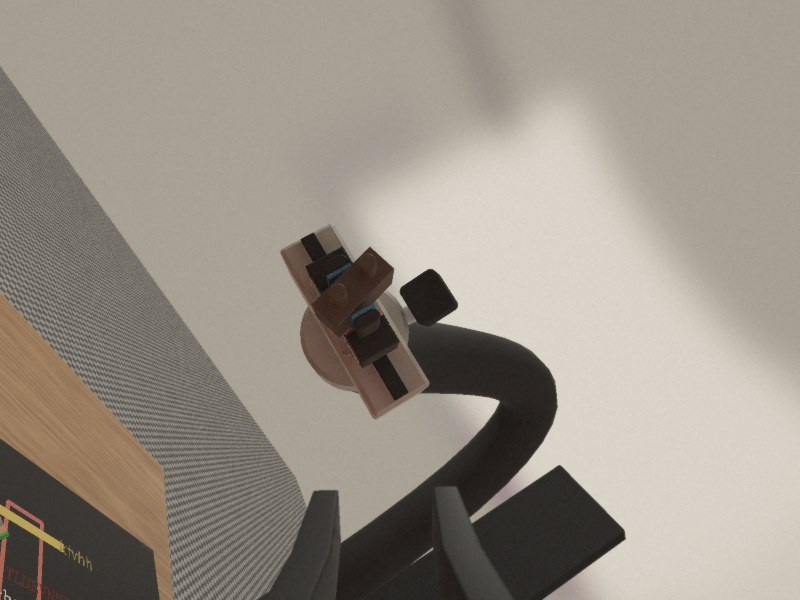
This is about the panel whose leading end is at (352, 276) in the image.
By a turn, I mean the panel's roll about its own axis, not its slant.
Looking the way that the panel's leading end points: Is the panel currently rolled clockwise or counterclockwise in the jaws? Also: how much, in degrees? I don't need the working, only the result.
16.4° clockwise
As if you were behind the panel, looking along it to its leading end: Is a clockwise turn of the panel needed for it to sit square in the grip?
No
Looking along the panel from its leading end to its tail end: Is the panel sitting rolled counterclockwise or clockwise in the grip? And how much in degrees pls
16.4° counterclockwise
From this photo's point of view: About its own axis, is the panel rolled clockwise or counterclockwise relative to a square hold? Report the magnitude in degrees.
16.4° counterclockwise
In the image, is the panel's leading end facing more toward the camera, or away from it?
Toward
